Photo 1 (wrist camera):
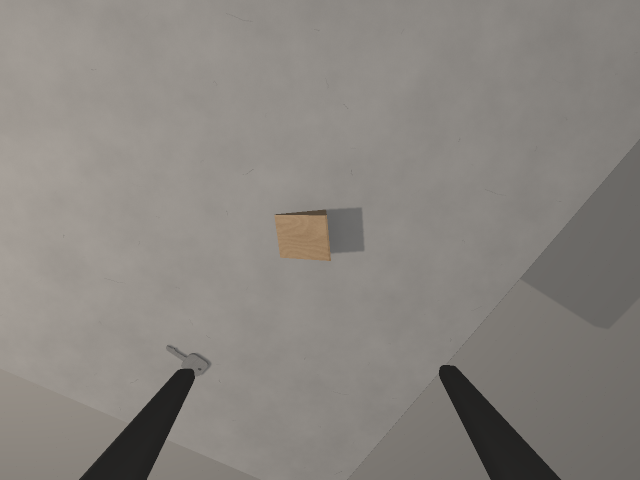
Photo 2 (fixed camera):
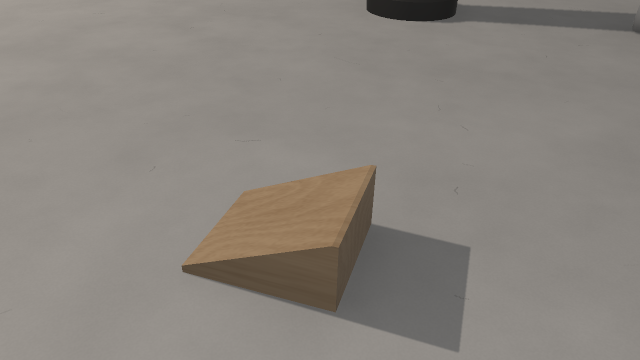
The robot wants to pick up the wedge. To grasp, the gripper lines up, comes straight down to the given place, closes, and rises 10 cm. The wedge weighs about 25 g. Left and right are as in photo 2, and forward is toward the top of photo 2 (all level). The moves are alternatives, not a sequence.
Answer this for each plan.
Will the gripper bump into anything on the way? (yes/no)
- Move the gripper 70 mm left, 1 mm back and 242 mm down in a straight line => yes
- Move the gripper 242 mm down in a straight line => yes
